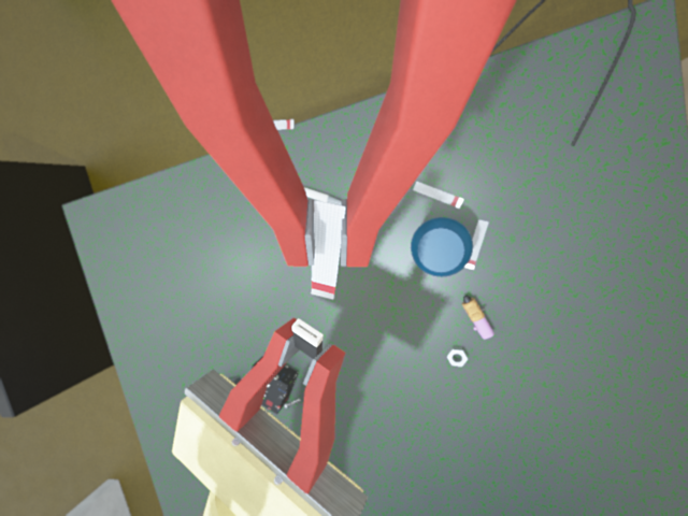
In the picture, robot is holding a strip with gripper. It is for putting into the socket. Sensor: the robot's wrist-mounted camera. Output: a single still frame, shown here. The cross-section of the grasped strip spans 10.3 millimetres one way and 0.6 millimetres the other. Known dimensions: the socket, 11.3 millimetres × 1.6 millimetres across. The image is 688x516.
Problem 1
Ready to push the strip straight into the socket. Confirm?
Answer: No. Twist the strip 20° clockwise, as seen from its rear end. Move the strip 7.0 mm left and 8.8 mm towards the camera. Then push it straight in.

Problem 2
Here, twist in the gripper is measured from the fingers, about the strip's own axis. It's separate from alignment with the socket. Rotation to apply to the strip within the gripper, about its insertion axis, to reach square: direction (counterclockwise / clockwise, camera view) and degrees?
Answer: counterclockwise, 14°

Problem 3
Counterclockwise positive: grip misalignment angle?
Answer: -14°

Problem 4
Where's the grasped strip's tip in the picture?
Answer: (322, 295)

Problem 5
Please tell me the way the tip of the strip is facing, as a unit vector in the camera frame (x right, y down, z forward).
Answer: [-0.08, 0.64, 0.77]

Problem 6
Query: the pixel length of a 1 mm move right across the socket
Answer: 2.1

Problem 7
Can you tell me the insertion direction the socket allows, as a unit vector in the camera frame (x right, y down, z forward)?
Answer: [-0.05, 0.63, 0.77]

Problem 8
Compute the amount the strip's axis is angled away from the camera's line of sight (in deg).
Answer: 33

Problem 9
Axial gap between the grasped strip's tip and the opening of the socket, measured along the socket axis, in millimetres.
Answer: 16.2 mm

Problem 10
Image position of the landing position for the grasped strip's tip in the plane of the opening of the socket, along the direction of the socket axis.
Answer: (322, 313)

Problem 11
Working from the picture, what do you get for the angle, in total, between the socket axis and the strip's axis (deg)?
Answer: 2
